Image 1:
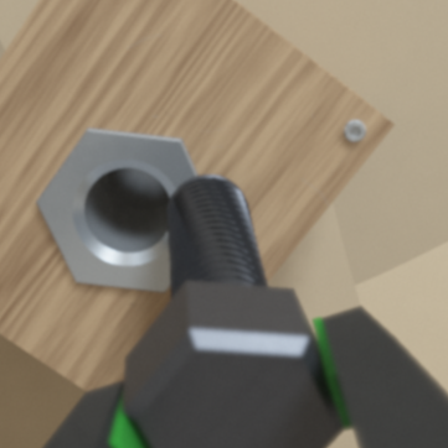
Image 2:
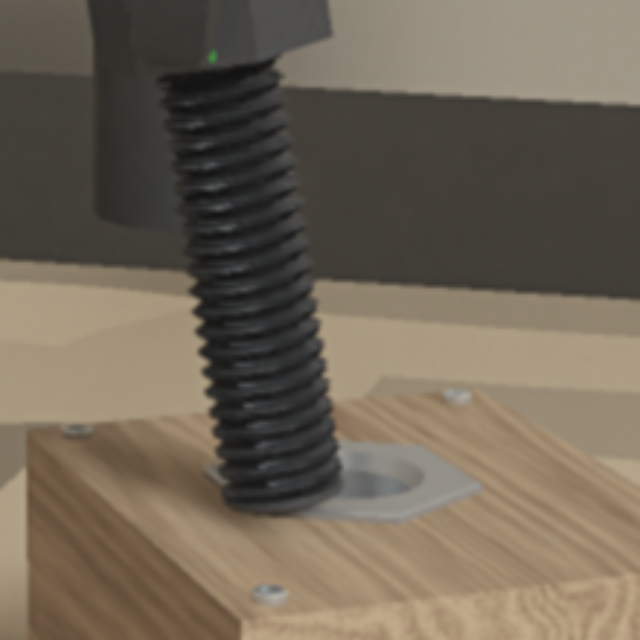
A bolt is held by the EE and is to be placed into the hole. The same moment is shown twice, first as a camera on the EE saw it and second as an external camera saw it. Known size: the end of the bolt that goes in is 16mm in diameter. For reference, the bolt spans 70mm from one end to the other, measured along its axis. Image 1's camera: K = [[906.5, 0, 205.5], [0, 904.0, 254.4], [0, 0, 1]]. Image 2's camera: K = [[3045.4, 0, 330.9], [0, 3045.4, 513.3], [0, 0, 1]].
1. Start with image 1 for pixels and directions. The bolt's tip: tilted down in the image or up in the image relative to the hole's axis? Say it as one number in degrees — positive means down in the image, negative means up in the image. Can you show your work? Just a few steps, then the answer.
Tip at (207, 210)
50 mm back along its center line: (226, 343)
If it were straight, that would be at (202, 294)
The difference has a component of 50.2 px down in the image
At about 6.57 px/mm, that's 50.2 / 6.57 = 7.6 mm
Its back end leans asin(7.6 / 50) = 9° that way, so its tip points up in the image
Final answer: -9
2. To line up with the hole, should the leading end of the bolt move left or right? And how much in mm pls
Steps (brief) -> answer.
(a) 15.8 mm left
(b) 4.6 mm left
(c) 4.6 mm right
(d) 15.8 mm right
Tip at (207, 210), hole at (127, 213)
Gap along the axis ≈ 1.4 mm
Pushed straight in, it lands at (208, 208)
Its miss has a component of 80.9 px right
Scale that way ≈ 5.11 px/mm
Offset = 80.9 / 5.11 = 15.8 mm
Final answer: a
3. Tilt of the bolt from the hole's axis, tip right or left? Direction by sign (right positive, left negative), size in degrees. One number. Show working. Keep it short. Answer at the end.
Tip at (207, 210)
50 mm back along its center line: (226, 343)
If it were straight, that would be at (202, 294)
The difference has a component of 24.3 px right
At about 7.02 px/mm, that's 24.3 / 7.02 = 3.5 mm
Its back end leans asin(3.5 / 50) = 4° that way, so its tip points left
Final answer: -4
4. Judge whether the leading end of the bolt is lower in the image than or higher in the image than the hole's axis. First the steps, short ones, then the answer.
Tip at (207, 210), hole at (127, 213)
Gap along the axis ≈ 1.4 mm
Pushed straight in, it lands at (208, 208)
Its miss has a component of 5.0 px up in the image
Scale that way ≈ 4.96 px/mm
Offset = 5.0 / 4.96 = 1.0 mm
Final answer: Higher
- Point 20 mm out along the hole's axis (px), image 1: (115, 240)
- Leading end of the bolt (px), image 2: (284, 495)
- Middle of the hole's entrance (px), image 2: (342, 474)
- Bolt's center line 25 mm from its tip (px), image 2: (253, 301)
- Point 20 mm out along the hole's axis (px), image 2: (345, 323)
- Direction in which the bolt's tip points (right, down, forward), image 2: [0.14, 0.95, 0.28]
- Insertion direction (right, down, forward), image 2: [-0.02, 0.95, 0.30]
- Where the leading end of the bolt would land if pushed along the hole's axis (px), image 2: (284, 506)
